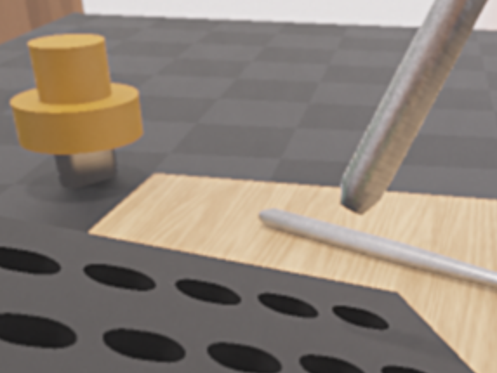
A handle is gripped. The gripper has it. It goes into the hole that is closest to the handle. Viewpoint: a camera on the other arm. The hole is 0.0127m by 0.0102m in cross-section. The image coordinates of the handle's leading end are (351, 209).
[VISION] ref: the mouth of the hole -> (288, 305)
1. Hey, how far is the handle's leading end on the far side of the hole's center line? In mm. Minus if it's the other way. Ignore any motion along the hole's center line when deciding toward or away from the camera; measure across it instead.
+0.6
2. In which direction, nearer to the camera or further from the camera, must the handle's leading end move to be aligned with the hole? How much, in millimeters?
0.6 mm nearer
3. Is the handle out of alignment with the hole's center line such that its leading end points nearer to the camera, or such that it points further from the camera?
Nearer
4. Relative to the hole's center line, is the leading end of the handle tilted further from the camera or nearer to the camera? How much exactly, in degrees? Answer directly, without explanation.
5° nearer
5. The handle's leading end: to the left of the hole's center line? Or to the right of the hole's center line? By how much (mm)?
5.6 mm right
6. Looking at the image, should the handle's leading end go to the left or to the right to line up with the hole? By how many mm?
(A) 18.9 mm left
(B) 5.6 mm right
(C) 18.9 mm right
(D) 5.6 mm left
D
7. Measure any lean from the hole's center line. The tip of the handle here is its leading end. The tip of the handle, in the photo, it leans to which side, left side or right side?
left
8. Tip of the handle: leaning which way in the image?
Left
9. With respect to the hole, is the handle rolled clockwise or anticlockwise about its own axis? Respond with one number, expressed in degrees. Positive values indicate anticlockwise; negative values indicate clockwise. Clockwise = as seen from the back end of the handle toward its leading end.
+28
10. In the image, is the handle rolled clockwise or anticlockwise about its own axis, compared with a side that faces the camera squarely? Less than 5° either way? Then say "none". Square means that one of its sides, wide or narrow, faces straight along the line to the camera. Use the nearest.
Clockwise
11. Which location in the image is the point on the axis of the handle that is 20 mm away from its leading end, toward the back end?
(405, 106)
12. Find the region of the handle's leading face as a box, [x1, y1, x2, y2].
[339, 203, 362, 215]
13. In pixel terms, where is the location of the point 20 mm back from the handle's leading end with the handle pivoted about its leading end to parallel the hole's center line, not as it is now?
(388, 98)
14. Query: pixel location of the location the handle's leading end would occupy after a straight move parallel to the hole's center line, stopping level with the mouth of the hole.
(316, 313)
